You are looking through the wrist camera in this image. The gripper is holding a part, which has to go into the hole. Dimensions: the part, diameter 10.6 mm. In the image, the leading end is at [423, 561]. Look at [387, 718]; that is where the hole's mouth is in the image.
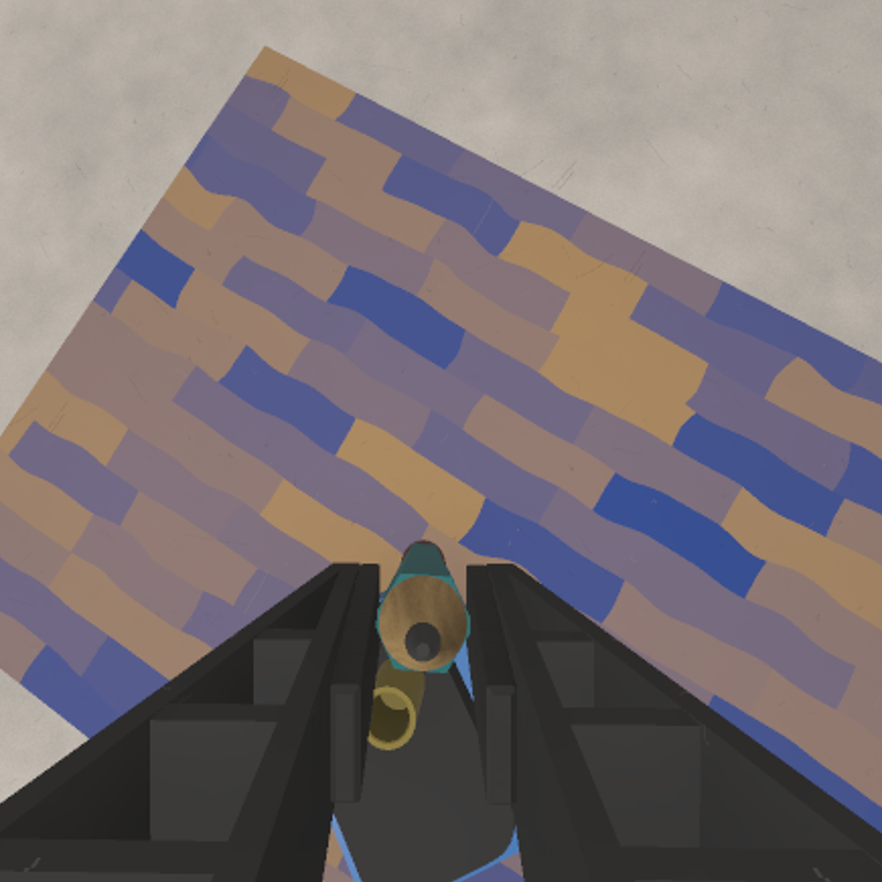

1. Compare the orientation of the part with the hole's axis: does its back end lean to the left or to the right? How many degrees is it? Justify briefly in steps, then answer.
Leading end at [423, 561]
50 mm back along its center line: [423, 577]
If it were straight, that would be at [400, 600]
The difference has a component of 22.6 px to the right
At about 5.46 px/mm, that's 22.6 / 5.46 = 4.1 mm
Its back end leans asin(4.1 / 50) = 5° that way, so its leading end points to the left
=> 5 degrees right

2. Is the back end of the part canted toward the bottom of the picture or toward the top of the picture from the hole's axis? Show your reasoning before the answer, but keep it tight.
Leading end at [423, 561]
50 mm back along its center line: [423, 577]
If it were straight, that would be at [400, 600]
The difference has a component of 22.9 px toward the top of the picture
At about 5.81 px/mm, that's 22.9 / 5.81 = 3.9 mm
Its back end leans asin(3.9 / 50) = 4° that way, so its leading end points toward the bottom of the picture
=> Up

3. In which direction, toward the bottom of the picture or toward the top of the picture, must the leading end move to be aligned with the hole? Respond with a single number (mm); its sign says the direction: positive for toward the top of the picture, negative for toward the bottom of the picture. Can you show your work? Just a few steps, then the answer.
Leading end at [423, 561], hole at [387, 718]
Gap along the axis ≈ 12.3 mm
Pushed straight in, it lands at [427, 555]
Its miss has a component of 163.7 px toward the top of the picture
Scale that way ≈ 4.07 px/mm
Offset = 163.7 / 4.07 = 40.2 mm
=> -40.2
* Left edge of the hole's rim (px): [365, 717]
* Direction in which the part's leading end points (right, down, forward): [0.02, 0.28, 0.96]
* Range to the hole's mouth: 20.8 cm
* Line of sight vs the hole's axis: 20 degrees
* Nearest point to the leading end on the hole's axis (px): [380, 736]
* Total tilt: 7 degrees
